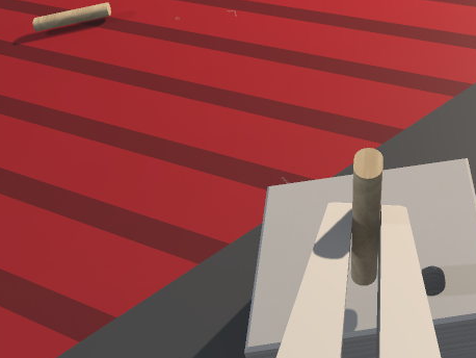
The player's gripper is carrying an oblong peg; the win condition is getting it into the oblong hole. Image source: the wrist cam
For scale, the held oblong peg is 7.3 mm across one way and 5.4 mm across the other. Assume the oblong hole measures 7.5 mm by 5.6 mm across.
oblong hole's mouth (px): (431, 280)
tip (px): (364, 269)
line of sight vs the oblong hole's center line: 40°

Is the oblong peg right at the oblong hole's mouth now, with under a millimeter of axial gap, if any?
no
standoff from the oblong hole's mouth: 6 mm
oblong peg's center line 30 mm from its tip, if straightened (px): (342, 157)
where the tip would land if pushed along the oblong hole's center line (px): (368, 288)

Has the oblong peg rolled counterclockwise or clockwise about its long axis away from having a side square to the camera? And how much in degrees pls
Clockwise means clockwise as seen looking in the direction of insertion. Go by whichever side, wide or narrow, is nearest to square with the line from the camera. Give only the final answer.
clockwise, 1°

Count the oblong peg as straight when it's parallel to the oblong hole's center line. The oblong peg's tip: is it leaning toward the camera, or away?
away

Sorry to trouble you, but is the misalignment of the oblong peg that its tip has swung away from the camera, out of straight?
Yes

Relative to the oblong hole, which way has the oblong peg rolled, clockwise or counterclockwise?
clockwise

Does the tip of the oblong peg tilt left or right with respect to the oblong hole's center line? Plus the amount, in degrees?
left, 9°

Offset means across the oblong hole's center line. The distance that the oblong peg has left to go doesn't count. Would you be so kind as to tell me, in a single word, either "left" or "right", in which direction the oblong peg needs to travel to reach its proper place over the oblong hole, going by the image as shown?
right
